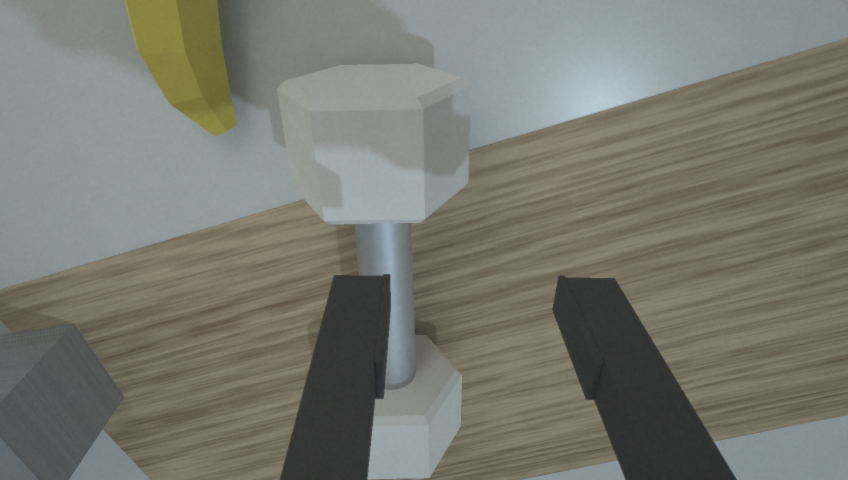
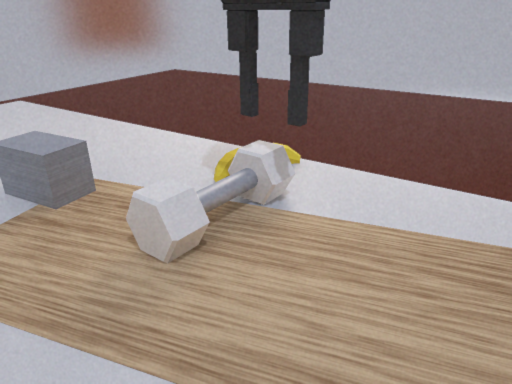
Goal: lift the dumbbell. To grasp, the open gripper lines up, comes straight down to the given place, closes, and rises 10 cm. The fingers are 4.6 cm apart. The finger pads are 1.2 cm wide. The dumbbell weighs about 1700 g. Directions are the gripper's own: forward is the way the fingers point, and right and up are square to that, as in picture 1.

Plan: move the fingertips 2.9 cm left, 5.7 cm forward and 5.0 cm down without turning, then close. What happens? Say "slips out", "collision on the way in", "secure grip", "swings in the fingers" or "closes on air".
closes on air

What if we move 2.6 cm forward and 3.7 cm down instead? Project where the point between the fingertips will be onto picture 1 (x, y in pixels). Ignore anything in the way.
(459, 334)

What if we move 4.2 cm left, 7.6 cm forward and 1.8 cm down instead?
(354, 220)
